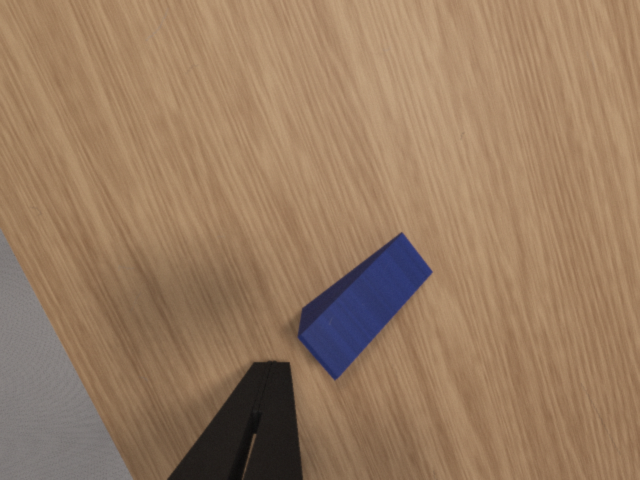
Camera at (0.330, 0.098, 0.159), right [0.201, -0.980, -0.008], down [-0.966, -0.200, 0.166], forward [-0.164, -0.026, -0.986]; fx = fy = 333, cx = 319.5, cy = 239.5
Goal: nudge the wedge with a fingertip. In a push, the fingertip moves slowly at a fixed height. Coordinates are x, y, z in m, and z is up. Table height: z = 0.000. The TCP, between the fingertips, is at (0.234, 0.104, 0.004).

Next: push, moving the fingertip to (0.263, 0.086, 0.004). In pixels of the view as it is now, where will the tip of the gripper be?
(319, 323)

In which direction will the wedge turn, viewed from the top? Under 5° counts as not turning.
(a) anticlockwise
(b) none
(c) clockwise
b

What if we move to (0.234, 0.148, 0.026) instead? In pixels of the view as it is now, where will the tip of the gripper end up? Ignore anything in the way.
(166, 378)
